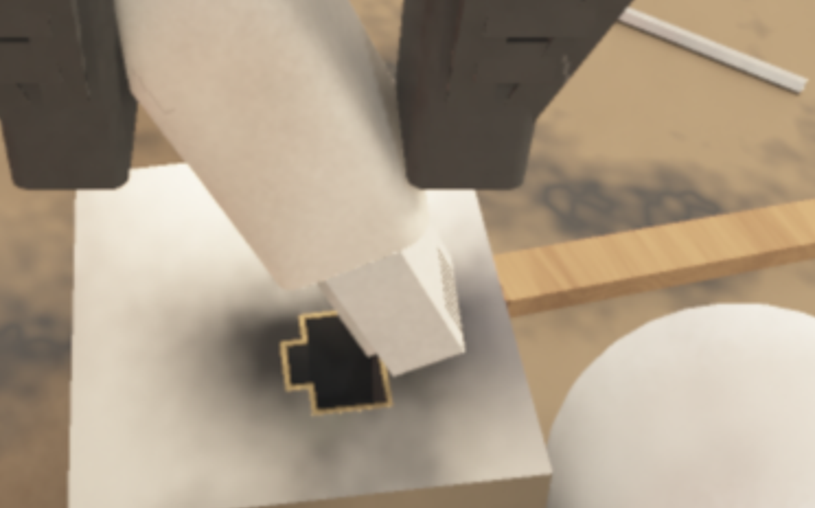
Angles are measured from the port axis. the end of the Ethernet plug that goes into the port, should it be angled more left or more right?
left
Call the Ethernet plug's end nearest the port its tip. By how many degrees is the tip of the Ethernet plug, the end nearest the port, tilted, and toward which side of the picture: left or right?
24.3° to the right
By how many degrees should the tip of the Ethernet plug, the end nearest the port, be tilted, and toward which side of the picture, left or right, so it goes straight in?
24.3° to the left
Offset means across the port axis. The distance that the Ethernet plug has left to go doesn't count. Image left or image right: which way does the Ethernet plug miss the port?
Image right
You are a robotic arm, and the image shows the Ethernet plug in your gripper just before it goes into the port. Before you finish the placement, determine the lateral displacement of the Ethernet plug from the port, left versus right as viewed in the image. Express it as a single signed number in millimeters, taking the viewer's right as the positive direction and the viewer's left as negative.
+7 mm
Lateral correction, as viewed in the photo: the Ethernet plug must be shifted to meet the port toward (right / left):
Left
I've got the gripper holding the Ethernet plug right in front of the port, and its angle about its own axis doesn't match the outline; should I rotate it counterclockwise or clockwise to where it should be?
Rotate it 4.0° counterclockwise.
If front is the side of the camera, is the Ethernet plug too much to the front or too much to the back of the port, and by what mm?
Too much to the front, 3 mm.
